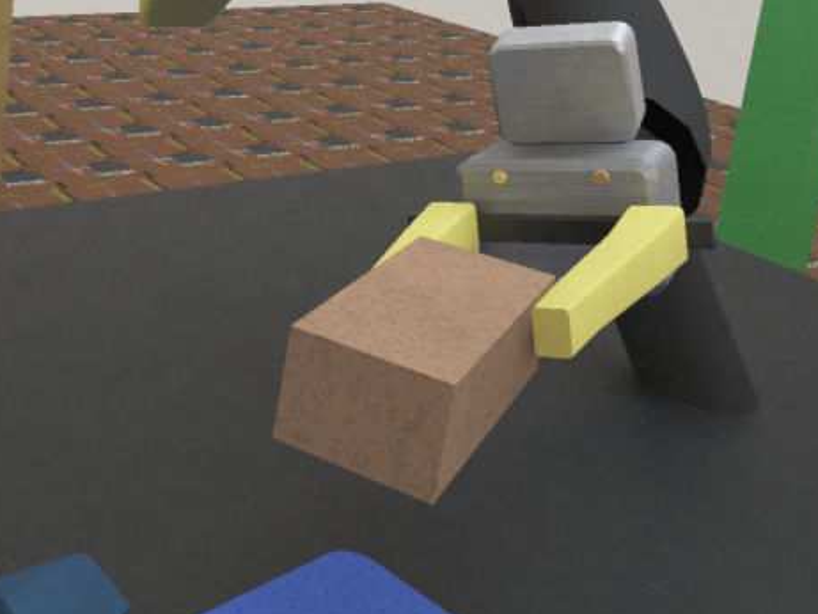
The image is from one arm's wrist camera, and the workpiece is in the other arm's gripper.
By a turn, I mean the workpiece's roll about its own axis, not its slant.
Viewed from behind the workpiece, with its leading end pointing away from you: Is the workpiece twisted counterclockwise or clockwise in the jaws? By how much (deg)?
counterclockwise, 16°
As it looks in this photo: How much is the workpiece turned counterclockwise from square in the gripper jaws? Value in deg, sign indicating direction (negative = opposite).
-16
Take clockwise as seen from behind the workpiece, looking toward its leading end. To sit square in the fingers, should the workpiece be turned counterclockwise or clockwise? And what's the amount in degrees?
clockwise, 16°
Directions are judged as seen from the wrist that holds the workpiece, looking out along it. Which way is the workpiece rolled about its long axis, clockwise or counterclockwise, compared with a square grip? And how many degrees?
counterclockwise, 16°
